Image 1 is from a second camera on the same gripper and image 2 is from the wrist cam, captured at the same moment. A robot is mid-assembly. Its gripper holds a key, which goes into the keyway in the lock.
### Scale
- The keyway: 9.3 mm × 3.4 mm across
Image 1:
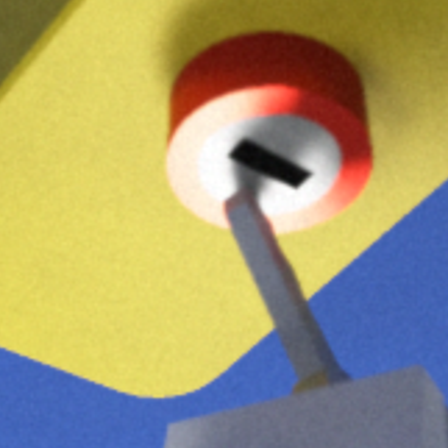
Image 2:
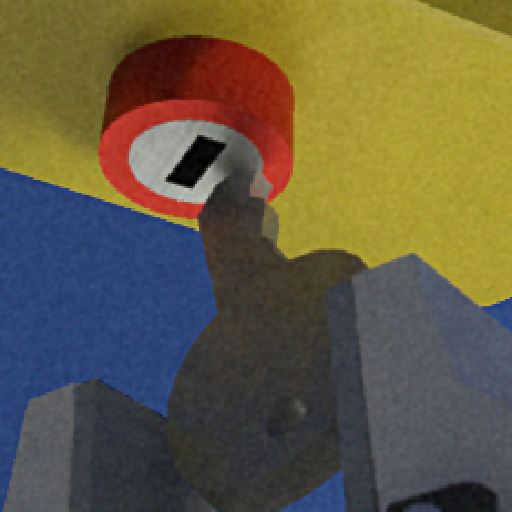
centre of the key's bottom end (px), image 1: [237, 195]
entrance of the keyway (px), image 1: [270, 164]
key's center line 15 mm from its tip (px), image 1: [297, 323]
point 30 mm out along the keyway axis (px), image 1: [284, 425]
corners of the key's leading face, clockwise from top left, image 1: [222, 198], [244, 185], [252, 192], [231, 205]
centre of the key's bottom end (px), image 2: [232, 186]
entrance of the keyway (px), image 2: [195, 162]
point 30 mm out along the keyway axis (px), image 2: [171, 435]
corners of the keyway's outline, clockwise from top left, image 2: [198, 134], [227, 143], [192, 189], [164, 180]
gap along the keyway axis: 1.0 mm
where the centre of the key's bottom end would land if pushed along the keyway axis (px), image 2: [232, 178]
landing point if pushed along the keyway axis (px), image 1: [237, 188]

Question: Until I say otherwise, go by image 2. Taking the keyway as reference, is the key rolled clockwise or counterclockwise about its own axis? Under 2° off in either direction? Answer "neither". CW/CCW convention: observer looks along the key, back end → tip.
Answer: clockwise

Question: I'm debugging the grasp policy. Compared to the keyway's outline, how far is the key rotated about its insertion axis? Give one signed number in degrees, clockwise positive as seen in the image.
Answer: 28.6°

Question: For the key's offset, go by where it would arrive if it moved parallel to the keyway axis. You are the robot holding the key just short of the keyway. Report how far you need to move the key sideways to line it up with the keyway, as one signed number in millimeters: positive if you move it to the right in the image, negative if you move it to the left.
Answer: -4.2 mm

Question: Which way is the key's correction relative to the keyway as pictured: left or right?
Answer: Left

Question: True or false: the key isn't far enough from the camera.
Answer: False

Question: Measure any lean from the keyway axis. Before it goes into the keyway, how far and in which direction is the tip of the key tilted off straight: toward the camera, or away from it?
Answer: 25.6° away from the camera

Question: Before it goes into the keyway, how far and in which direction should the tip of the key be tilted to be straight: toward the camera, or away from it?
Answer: 25.6° toward the camera

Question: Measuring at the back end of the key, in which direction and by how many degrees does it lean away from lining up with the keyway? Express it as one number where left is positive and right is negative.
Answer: -9.4°

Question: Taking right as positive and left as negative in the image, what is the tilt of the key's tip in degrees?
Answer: -9.4°
